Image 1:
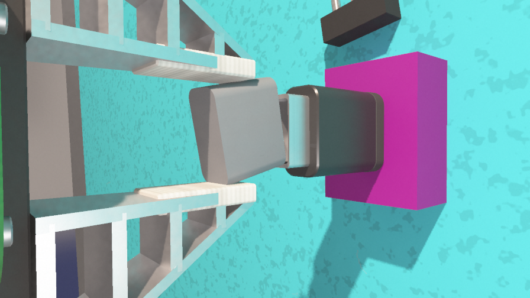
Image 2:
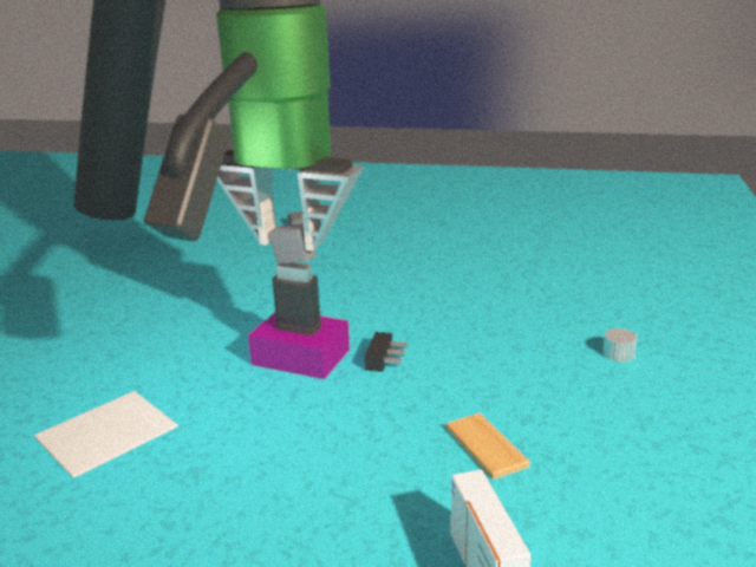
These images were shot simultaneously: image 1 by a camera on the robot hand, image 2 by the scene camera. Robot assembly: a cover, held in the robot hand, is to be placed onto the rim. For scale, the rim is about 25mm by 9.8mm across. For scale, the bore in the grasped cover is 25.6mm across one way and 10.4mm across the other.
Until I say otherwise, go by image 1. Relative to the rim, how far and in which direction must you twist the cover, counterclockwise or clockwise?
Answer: Twist it 4° counterclockwise.
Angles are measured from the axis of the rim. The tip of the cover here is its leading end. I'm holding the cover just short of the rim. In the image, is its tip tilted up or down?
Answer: Up
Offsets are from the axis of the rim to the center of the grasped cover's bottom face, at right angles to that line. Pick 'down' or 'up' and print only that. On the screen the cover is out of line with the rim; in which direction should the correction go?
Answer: down
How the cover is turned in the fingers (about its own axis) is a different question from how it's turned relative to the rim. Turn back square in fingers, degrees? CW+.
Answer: -4°
